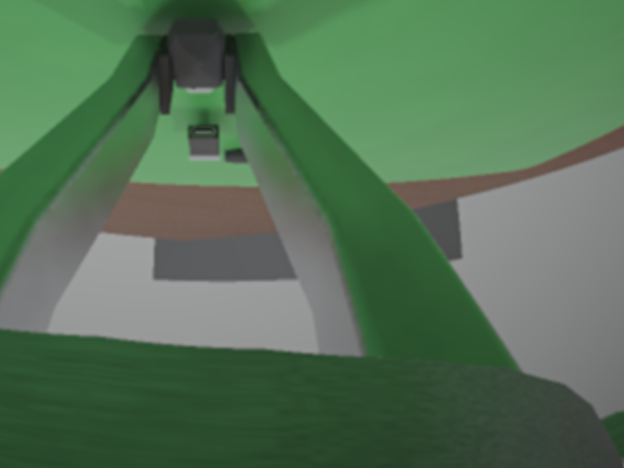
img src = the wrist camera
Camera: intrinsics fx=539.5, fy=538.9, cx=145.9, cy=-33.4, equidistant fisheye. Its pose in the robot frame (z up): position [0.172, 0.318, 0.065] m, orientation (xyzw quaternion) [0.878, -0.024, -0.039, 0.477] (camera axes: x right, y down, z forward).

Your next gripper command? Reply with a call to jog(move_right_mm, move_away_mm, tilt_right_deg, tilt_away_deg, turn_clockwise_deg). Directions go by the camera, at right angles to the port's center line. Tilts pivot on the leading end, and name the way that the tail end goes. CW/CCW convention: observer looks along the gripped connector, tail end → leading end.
jog(0.0, 0.0, 0, 0, 0)
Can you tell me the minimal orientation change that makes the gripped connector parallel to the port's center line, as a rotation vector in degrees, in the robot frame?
[0, 0, 0]
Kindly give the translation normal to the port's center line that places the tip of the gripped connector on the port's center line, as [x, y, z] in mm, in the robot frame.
[0.0, 0.0, 0.0]
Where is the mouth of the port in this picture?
(203, 131)
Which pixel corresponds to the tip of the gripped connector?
(199, 88)
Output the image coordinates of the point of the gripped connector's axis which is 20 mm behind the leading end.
(197, 62)
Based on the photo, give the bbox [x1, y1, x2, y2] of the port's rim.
[192, 128, 214, 135]
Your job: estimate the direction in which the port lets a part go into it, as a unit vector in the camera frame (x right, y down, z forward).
[0.12, 0.54, 0.83]
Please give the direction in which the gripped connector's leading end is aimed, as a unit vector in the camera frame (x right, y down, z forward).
[0.12, 0.54, 0.83]
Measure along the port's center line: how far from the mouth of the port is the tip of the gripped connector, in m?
Hard to tell from this far: probably 0.0300 to 0.0520 m. A closer look would help.
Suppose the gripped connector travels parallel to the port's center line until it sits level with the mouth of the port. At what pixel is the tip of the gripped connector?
(203, 131)
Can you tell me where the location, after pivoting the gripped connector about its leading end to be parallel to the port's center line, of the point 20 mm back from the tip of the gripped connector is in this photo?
(197, 62)
